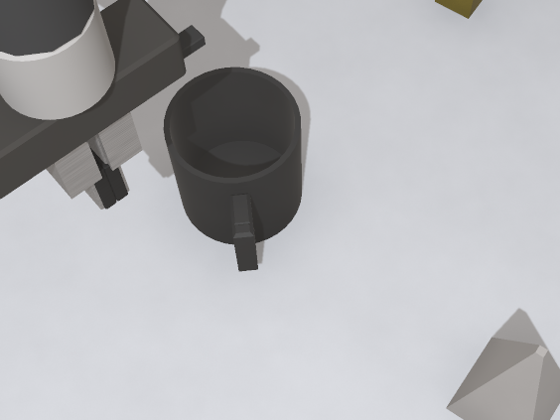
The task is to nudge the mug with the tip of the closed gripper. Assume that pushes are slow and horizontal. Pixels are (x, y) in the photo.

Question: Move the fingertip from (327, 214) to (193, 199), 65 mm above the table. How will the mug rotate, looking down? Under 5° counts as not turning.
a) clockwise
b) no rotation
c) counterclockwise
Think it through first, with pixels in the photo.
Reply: In the photo, it goes mostly left.
The center of mass is at (238, 172). Projected to the push's height, it's at (235, 146).
The push's line passes below the center of mass.
Pushing left, below the center of mass, turns it clockwise.
Answer: a
